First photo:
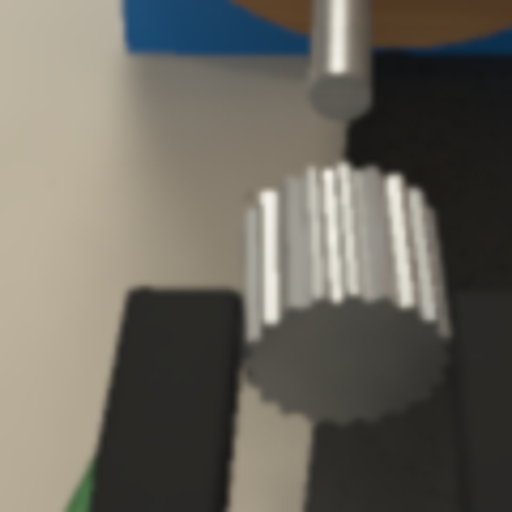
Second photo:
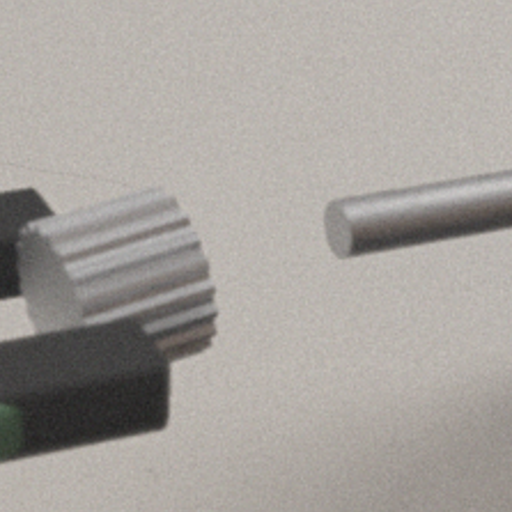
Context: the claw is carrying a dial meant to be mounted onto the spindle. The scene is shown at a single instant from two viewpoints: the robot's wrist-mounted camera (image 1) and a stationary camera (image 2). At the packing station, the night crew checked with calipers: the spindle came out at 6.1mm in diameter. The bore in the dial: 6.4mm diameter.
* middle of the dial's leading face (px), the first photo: (338, 232)
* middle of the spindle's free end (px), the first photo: (340, 96)
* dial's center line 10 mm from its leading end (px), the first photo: (345, 327)
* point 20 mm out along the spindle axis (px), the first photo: (337, 242)
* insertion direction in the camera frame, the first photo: [0.01, -0.51, 0.86]
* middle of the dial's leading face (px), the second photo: (177, 269)
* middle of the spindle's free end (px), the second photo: (337, 229)
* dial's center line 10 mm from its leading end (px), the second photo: (84, 299)
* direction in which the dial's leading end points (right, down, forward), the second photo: [0.86, -0.30, 0.41]
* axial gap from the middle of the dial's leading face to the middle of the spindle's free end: 17.3 mm
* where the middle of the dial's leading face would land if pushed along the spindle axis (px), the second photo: (336, 241)
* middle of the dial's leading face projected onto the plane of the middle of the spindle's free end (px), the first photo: (341, 107)
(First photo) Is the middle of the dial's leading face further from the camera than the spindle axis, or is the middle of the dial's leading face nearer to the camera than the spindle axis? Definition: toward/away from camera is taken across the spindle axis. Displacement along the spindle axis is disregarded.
further
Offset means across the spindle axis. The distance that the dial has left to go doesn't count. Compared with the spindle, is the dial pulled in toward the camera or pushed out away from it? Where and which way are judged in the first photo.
Pushed out
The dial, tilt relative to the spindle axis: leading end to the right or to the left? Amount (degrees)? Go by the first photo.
left, 4°
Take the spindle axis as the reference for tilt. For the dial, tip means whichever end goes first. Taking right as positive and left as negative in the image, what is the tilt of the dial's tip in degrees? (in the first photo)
-4°
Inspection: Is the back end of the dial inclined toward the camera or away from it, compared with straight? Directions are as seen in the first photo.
The back end is inclined 6° away from the camera.
